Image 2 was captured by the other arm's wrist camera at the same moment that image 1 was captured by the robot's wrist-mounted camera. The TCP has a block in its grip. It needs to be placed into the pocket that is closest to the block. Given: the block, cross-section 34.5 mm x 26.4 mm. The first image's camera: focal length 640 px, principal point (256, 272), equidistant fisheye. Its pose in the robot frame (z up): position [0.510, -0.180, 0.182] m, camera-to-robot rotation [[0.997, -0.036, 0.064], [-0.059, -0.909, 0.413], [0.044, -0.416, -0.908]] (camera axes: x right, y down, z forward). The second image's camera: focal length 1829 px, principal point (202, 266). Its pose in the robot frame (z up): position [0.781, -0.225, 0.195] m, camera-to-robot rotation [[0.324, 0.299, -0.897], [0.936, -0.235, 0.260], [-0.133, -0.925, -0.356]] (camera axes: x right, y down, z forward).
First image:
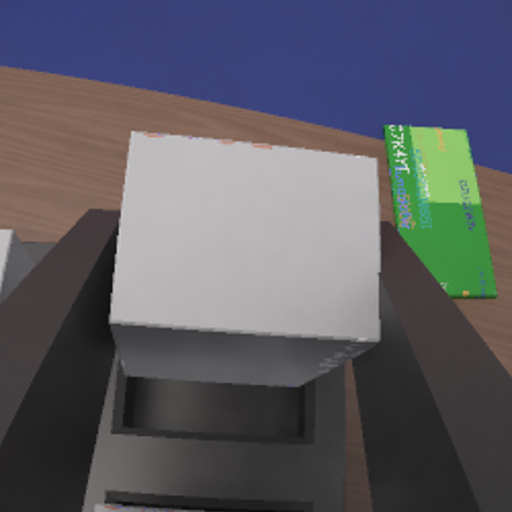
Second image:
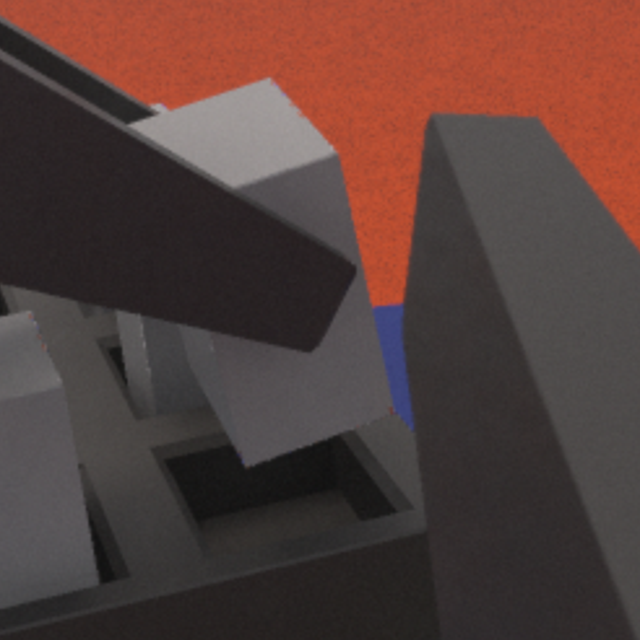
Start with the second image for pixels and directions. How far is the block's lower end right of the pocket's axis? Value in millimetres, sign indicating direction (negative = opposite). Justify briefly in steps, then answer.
Bottom at (288, 391), pocket at (275, 476)
Gap along the axis ≈ 15.5 mm
Pushed straight in, it lands at (299, 470)
Its miss has a component of 24.6 px right
Scale that way ≈ 5.72 px/mm
Offset = 24.6 / 5.72 = 4.3 mm
Final answer: +4.3
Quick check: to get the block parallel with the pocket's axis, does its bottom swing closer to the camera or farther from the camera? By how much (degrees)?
Closer, 9°
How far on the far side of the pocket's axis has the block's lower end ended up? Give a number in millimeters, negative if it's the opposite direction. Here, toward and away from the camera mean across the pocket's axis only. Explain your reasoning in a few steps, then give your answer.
The second image: bottom at (288, 391), pocket at (275, 476)
The first image: bottom at (215, 317), pocket at (216, 360)
Let g be the gap along the axis, d the offset away from the second image's camera, and s the offset to the right in the second image
s ≈ 4.3 mm
In the second image it looks 14.3 mm out along the axis: 0.89 g + 0.46 d = 14.3
In the first image it looks 0.2 mm across the axis (right is positive): -0.95 d + 0.32 s = 0.2
Solving: g = 15.4 mm, d = 1.2 mm
Final answer: +1.2
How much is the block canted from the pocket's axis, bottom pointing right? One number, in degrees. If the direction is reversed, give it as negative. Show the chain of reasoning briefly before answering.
Bottom at (288, 391)
30 mm back along its center line: (251, 243)
If it were straight, that would be at (267, 229)
The difference has a component of 17.8 px left
At about 6.06 px/mm, that's 17.8 / 6.06 = 2.9 mm
Its upper end leans asin(2.9 / 30) = 6° that way, so its bottom points right
Final answer: +6
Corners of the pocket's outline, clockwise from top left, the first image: (135, 290), (307, 298), (305, 435), (120, 425)
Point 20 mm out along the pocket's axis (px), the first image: (215, 331)
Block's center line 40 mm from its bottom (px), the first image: (243, 255)
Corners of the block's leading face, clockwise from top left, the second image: (190, 369), (327, 320), (395, 414), (246, 468)
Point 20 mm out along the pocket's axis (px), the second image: (261, 373)
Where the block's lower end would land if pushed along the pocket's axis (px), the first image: (216, 341)
